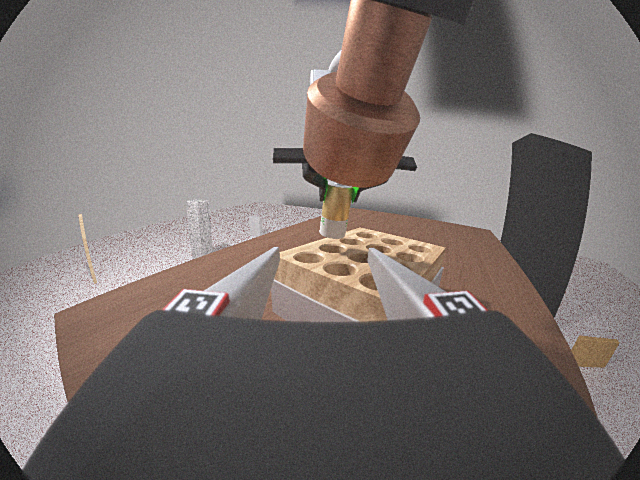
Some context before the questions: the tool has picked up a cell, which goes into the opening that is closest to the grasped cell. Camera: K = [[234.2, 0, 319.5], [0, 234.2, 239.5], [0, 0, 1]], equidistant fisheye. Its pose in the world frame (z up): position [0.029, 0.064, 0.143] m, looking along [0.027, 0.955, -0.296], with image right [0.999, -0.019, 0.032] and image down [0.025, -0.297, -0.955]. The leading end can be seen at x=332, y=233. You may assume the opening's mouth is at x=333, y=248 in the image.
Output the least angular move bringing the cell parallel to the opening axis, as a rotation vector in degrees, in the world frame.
[-9, -4, 0]
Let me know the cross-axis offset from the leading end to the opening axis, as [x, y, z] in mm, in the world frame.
[1.6, 2.7, 0.0]
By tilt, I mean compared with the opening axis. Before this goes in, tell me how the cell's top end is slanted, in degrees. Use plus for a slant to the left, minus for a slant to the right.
-5°
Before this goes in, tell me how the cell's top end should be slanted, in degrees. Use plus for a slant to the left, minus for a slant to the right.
+5°
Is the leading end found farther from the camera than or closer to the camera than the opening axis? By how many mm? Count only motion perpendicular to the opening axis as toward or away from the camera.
Can't tell exactly from this view: somewhere between 7.0 mm closer and 7.0 mm farther. A closer look or another angle would help.
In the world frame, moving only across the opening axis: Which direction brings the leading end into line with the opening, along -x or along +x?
+x
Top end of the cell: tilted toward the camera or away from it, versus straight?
Toward
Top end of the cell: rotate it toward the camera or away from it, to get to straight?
Away
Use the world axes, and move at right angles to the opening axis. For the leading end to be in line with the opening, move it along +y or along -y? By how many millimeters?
Can't tell exactly from this view: somewhere between 0.0 mm and 13.0 mm +y. A closer look or another angle would help.
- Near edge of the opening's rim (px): x=332, y=252
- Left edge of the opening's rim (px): x=320, y=247
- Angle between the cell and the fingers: 38 degrees
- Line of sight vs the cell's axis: 66 degrees
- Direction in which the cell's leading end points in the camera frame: [-0.11, 0.89, 0.44]
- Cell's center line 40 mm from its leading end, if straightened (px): x=334, y=193
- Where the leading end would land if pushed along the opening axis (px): x=331, y=248
